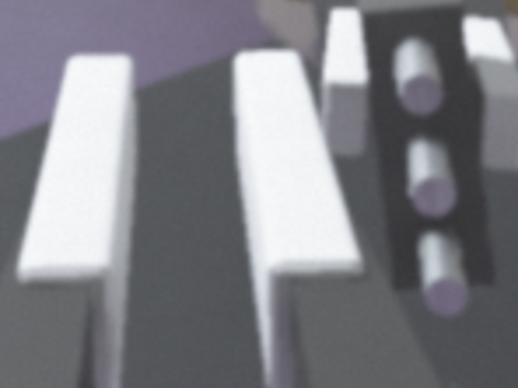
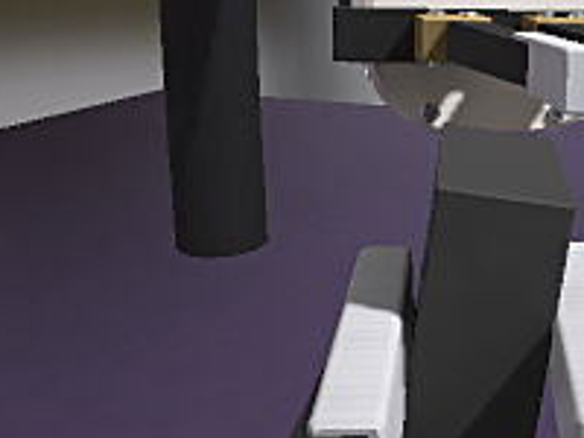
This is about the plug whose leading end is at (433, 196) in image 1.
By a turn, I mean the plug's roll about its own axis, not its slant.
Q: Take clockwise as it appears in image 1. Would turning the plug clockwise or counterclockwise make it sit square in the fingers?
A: clockwise

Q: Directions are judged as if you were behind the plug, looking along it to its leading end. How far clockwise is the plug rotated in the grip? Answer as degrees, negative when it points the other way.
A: 10
